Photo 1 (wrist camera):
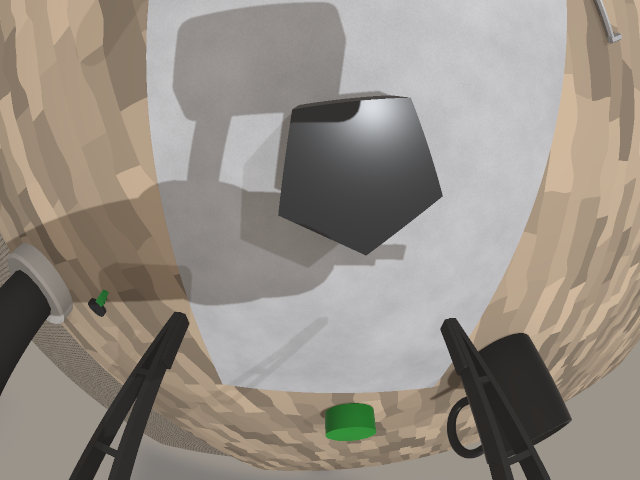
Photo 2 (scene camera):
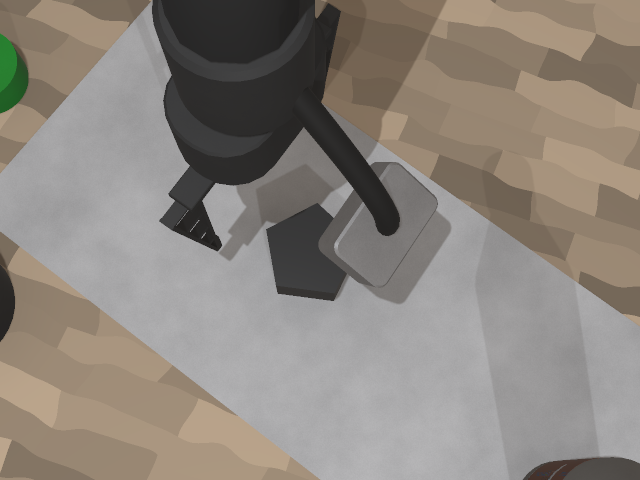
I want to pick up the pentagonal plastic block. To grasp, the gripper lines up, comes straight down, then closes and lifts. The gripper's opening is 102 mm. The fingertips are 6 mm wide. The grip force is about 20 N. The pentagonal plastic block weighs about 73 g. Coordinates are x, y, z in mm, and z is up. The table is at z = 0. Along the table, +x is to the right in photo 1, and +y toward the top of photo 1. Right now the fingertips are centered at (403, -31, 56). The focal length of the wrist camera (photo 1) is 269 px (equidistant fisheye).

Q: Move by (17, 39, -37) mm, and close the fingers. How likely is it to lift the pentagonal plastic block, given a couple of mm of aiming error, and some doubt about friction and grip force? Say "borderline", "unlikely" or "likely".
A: likely

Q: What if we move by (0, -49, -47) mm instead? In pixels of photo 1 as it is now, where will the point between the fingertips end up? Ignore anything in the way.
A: (317, 318)

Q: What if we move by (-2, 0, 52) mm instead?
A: (304, 470)

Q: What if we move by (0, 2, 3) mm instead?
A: (313, 329)

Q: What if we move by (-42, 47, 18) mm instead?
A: (140, 247)
